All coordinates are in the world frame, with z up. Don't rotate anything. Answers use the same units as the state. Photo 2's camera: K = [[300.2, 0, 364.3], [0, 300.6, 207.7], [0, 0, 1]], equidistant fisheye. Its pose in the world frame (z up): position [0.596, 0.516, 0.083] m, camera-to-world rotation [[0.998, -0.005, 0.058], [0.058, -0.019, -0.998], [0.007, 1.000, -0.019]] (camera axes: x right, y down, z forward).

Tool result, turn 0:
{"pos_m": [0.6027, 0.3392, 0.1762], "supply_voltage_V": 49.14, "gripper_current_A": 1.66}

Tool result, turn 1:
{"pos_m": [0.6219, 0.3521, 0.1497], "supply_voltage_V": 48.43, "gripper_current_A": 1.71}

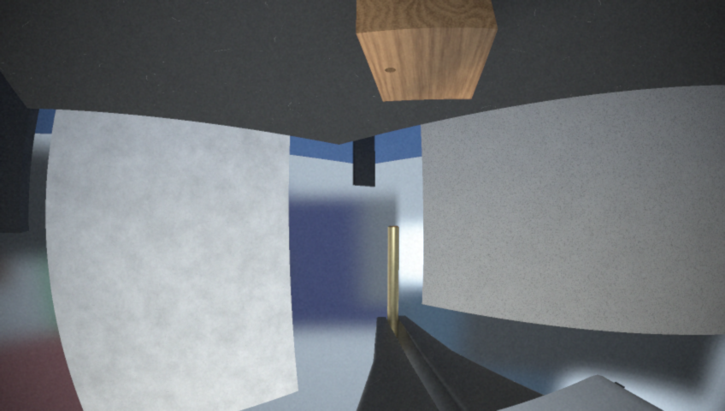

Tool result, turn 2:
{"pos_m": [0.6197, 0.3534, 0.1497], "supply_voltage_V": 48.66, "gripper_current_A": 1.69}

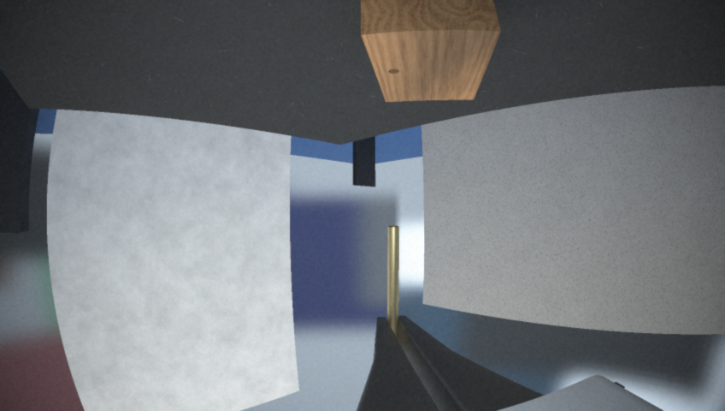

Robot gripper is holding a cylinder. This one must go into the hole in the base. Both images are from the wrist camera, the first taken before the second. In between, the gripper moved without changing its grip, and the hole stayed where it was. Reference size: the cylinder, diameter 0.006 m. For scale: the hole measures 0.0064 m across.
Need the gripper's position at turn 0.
[0.6027, 0.3392, 0.1762]
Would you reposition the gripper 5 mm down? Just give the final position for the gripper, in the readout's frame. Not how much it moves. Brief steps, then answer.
Now at [0.6197, 0.3534, 0.1497]
Move by [0.0000, 0.0000, -0.0050]
x: 0.6197 + 0.0000 = 0.6197
y: 0.3534 + 0.0000 = 0.3534
z: 0.1497 - 0.0050 = 0.1447
=> [0.6197, 0.3534, 0.1447]
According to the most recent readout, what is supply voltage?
48.66 V
